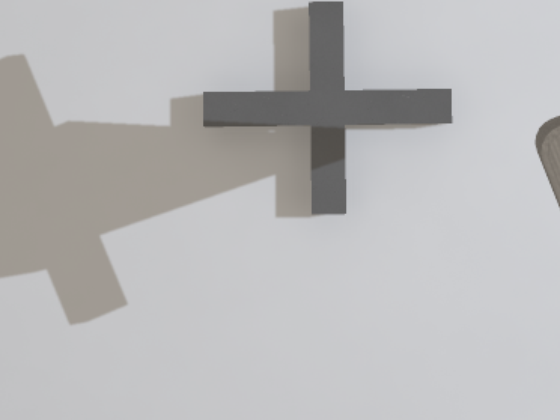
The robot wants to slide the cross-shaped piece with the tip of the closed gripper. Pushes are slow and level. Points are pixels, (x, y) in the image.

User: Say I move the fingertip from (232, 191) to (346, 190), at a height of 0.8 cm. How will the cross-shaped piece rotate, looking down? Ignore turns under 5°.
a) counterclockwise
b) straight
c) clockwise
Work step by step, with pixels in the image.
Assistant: In the image, it goes mostly right.
The center of mass is at (327, 108).
The push's line passes below the center of mass.
Pushing right, below the center of mass, turns it counterclockwise.
Answer: a
